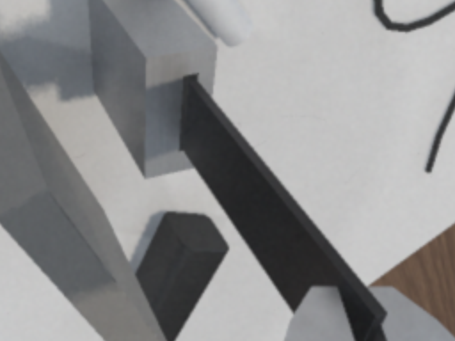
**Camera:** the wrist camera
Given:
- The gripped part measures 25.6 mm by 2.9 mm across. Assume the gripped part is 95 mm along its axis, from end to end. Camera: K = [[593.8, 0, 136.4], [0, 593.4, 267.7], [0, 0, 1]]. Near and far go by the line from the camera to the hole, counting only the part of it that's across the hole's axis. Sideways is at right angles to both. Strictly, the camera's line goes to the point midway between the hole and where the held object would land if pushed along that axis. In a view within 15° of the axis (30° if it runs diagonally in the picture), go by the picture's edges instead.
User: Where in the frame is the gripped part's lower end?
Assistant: (190, 117)

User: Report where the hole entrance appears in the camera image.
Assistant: (188, 114)

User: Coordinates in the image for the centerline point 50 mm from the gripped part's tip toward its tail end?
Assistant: (264, 218)

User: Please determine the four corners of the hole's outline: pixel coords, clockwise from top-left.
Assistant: (183, 75), (198, 72), (192, 148), (178, 151)

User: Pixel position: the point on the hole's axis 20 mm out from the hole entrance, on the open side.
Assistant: (214, 149)

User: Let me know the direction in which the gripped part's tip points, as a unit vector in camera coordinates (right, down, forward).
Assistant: [-0.33, -0.69, 0.65]

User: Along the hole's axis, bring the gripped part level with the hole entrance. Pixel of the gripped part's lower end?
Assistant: (186, 113)

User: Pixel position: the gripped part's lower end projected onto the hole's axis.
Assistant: (191, 118)
